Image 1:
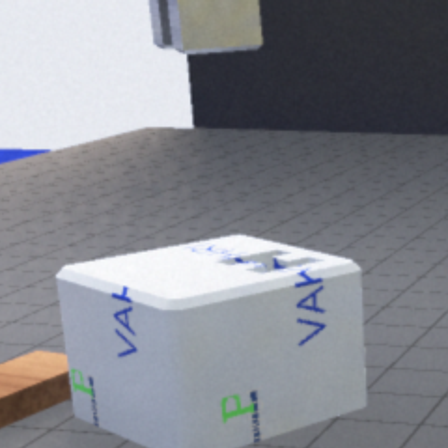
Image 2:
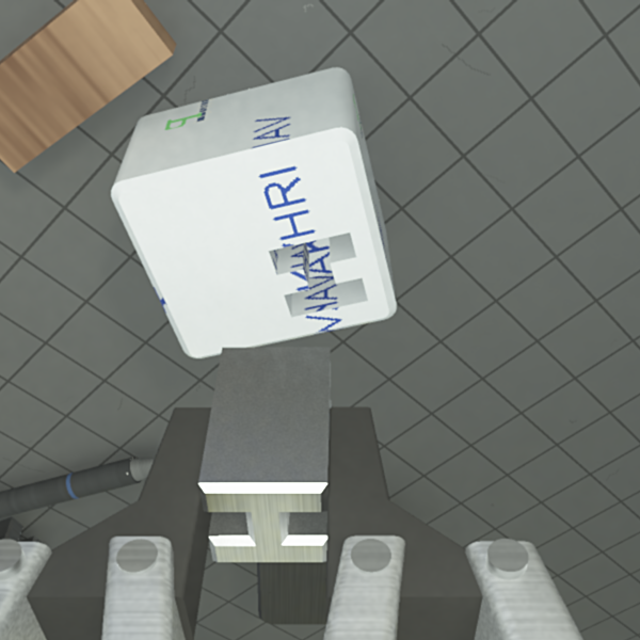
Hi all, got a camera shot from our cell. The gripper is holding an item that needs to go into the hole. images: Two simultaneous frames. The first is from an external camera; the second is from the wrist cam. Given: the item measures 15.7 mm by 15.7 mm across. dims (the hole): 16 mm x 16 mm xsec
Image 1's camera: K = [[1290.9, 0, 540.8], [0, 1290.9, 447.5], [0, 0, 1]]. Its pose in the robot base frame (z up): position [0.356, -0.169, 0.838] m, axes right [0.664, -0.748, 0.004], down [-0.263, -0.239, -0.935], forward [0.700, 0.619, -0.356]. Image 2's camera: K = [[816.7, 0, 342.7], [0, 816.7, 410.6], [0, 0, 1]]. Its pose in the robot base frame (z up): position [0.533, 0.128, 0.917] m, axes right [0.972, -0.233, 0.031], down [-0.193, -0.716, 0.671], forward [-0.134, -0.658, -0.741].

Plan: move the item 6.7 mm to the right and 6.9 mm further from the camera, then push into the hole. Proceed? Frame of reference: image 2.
Not yet. Twist the item 13.3° anticlockwise, as seen from its tail end. Then make that move, and guide it straight in.
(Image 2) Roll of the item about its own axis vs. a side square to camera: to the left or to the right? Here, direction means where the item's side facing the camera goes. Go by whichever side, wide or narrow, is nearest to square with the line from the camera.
Left
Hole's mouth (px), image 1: (269, 261)
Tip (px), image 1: (208, 48)
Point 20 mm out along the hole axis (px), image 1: (262, 160)
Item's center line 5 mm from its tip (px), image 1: (205, 21)
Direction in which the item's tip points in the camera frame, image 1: [0.01, 0.92, 0.39]
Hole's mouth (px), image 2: (319, 276)
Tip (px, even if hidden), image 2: (279, 384)
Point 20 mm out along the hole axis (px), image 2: (320, 338)
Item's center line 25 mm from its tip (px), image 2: (268, 511)
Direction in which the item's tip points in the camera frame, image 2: [0.00, -0.69, 0.73]
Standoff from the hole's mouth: 40.8 mm
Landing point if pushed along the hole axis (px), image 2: (285, 244)
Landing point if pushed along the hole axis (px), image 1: (225, 258)
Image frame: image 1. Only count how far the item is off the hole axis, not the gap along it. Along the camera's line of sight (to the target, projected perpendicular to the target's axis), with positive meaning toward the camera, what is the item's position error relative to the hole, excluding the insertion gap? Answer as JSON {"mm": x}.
{"mm": -4.3}
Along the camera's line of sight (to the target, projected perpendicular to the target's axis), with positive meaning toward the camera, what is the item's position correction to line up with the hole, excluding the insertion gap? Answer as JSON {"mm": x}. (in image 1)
{"mm": 4.3}
